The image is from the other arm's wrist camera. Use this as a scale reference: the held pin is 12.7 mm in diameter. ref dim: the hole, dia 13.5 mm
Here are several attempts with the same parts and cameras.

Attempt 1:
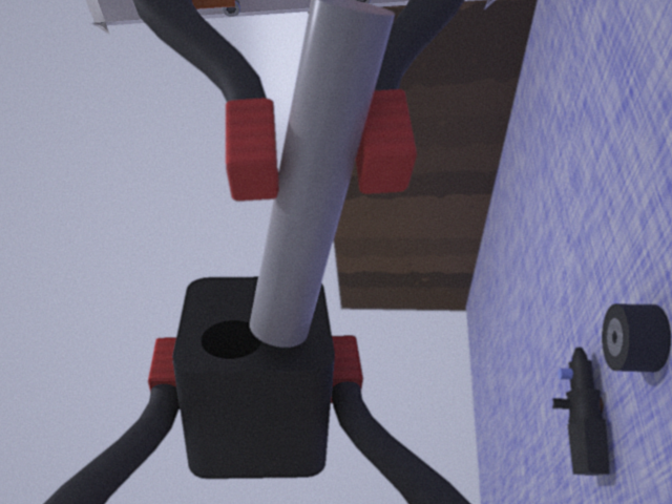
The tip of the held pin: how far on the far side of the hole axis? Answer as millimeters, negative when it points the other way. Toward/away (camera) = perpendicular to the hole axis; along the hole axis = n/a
-0.6
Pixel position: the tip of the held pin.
(278, 327)
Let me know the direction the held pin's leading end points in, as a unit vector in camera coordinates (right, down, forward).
[-0.18, 0.80, 0.58]

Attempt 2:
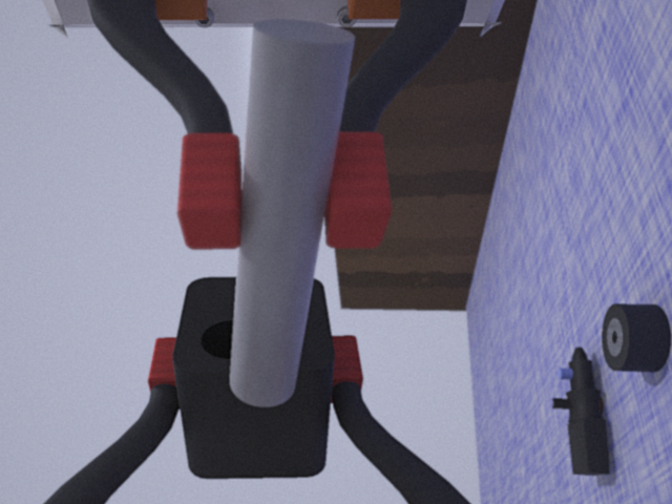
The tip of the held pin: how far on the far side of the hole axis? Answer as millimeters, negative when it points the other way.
-16.1
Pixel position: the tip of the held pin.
(262, 382)
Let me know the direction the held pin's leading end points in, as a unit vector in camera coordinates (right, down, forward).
[-0.10, 0.78, 0.61]

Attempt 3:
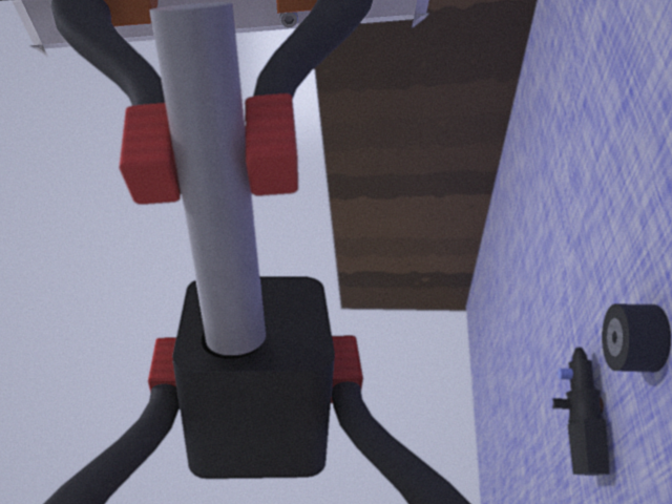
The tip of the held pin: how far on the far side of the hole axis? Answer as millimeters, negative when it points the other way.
-1.9
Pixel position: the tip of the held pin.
(236, 337)
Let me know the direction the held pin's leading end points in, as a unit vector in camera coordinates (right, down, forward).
[0.07, 0.84, 0.54]

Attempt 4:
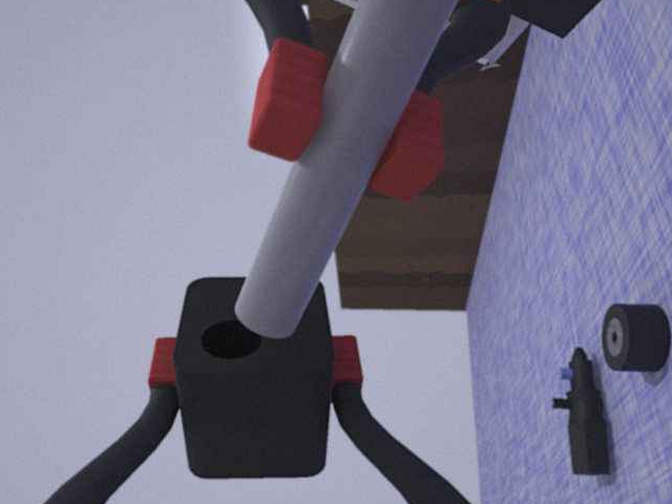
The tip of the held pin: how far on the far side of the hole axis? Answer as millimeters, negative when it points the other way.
-6.9
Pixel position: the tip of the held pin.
(265, 316)
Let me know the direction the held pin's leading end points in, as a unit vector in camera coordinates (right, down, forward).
[-0.35, 0.77, 0.54]

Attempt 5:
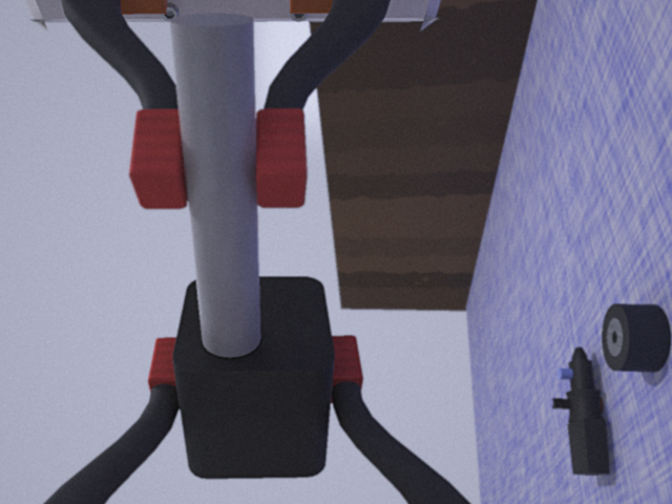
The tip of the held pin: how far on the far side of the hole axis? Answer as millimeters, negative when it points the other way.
0.0
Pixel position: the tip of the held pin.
(231, 338)
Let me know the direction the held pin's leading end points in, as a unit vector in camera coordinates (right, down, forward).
[0.00, 0.81, 0.59]

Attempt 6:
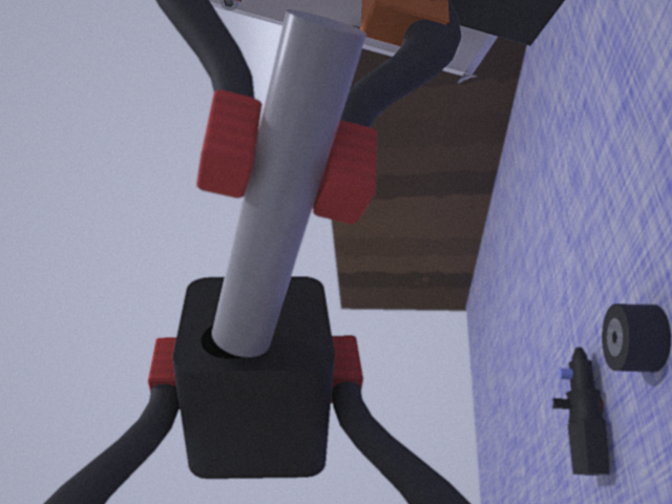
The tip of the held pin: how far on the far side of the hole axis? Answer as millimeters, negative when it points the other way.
-1.8
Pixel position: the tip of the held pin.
(241, 337)
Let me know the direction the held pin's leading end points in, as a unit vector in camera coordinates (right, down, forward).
[-0.24, 0.80, 0.55]

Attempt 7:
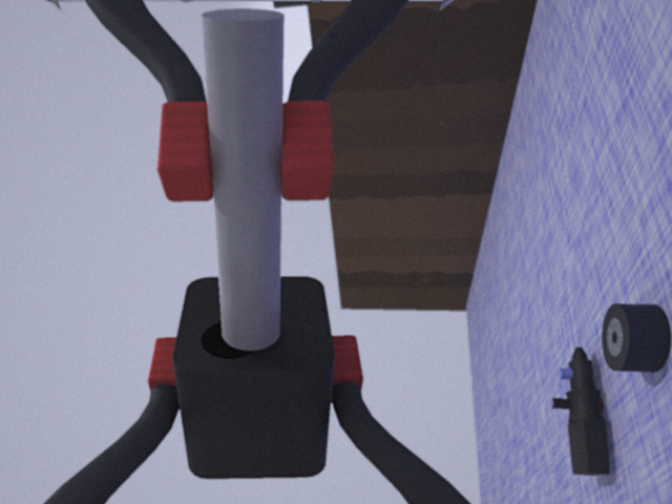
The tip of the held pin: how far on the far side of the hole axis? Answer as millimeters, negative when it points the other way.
1.4
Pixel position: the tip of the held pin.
(251, 331)
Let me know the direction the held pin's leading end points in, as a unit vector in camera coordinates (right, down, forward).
[-0.01, 0.81, 0.59]
